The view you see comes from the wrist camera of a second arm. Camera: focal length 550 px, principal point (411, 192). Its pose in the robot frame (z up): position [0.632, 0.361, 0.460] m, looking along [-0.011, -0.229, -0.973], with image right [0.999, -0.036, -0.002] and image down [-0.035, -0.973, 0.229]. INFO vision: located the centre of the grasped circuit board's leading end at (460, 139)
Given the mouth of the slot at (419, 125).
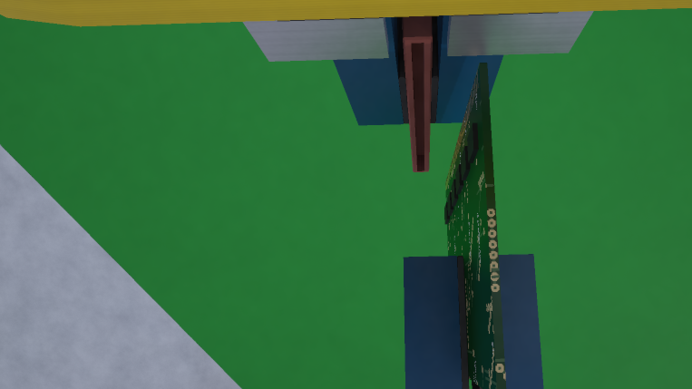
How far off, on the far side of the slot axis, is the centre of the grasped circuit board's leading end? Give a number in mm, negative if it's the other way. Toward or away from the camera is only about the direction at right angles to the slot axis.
-1
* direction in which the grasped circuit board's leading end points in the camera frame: [-0.02, -0.97, 0.24]
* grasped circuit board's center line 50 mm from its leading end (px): (468, 329)
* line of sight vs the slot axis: 69 deg
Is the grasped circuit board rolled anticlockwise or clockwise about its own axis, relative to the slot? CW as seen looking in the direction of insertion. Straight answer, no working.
clockwise
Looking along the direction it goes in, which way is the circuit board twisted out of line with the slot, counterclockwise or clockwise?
It's twisted 2° clockwise out of line.
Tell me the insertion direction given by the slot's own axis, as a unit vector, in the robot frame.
[0.01, 0.89, -0.46]
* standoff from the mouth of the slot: 5 mm
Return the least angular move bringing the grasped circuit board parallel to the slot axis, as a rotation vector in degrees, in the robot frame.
[0, 0, 0]
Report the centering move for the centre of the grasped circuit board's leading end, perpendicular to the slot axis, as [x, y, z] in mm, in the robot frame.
[-10.9, -0.4, -1.1]
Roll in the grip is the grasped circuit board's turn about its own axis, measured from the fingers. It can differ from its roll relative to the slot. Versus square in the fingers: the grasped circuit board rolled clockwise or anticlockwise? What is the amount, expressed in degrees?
clockwise, 2 deg
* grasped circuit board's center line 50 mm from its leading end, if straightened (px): (468, 329)
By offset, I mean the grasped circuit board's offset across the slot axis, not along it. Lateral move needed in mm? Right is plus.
-11 mm
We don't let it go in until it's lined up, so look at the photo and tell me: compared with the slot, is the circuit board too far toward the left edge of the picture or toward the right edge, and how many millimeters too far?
Toward the right edge, 11 mm
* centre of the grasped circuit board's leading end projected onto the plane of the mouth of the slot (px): (459, 123)
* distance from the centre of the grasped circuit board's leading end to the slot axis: 11 mm
